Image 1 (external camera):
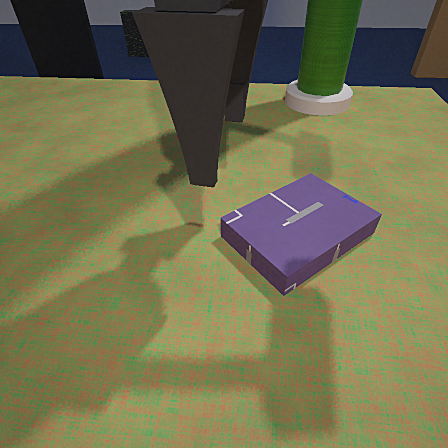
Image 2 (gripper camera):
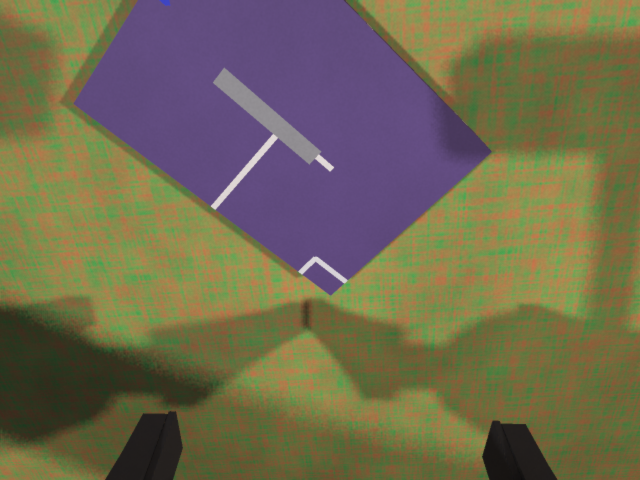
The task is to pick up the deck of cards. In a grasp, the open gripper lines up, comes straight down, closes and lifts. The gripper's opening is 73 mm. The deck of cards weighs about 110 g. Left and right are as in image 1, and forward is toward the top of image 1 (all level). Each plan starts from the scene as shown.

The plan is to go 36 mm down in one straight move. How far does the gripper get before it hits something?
All the way

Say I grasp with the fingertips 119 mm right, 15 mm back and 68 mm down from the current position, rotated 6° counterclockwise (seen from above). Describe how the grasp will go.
It slips out as the fingers close.
